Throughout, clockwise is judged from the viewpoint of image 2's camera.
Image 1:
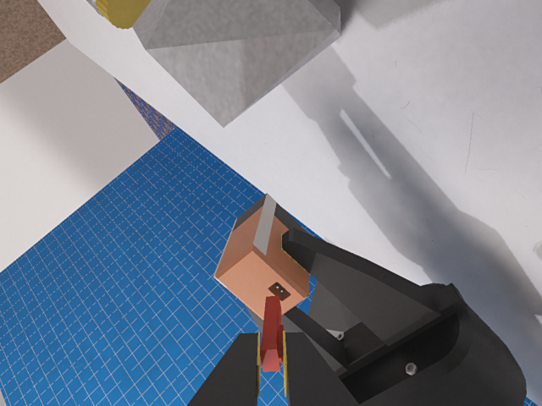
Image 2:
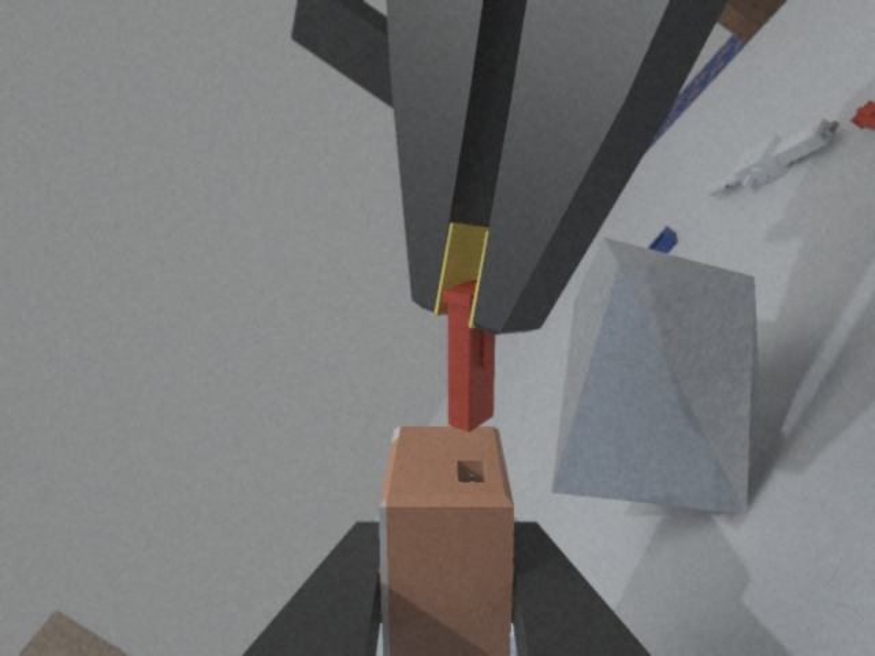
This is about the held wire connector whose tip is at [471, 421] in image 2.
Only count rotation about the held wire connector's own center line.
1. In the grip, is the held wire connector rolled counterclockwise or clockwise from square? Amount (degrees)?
7° counterclockwise

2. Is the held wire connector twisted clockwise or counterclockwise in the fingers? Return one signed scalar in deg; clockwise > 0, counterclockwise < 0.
-7
